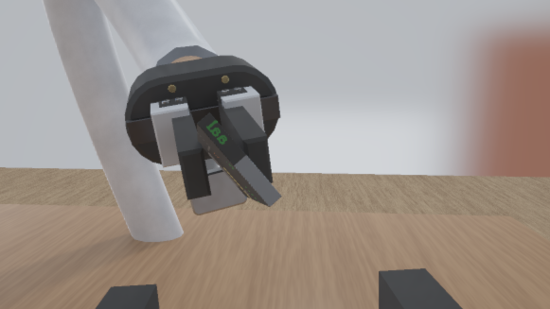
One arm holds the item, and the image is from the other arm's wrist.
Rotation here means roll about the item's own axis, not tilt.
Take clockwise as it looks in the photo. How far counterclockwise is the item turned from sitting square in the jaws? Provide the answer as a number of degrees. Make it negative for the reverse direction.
30
